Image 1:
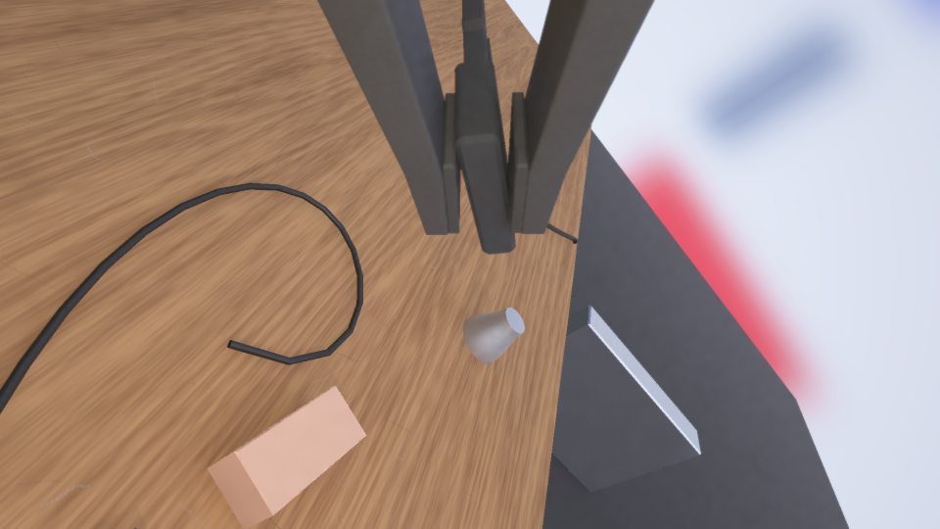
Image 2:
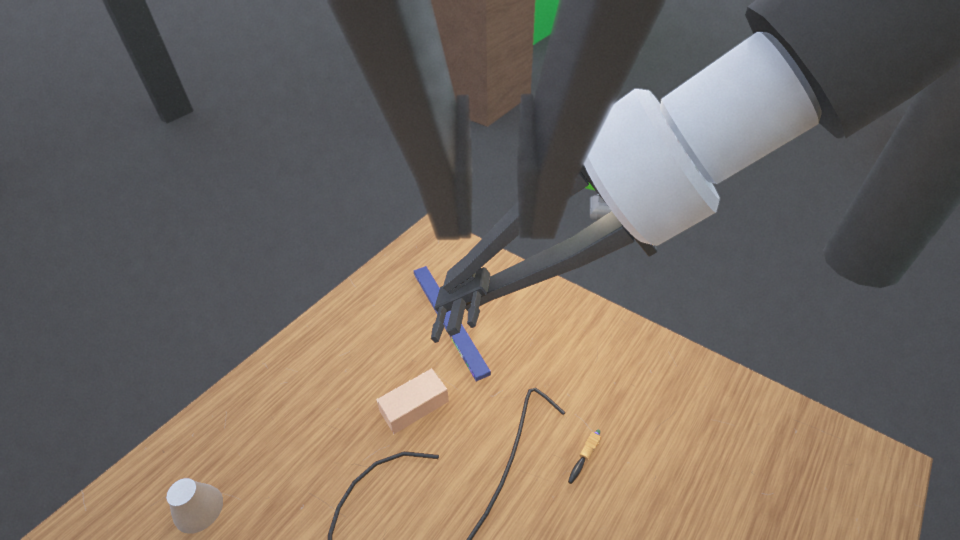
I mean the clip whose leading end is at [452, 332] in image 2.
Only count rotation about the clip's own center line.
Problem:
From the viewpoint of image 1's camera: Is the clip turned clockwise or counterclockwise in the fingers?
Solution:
Counterclockwise

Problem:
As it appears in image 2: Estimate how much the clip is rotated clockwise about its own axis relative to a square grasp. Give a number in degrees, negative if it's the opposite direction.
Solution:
7.8

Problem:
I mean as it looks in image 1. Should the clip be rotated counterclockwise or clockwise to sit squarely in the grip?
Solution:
Clockwise

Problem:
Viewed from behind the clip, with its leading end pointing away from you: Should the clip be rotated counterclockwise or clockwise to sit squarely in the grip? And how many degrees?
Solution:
Clockwise, 7.8°
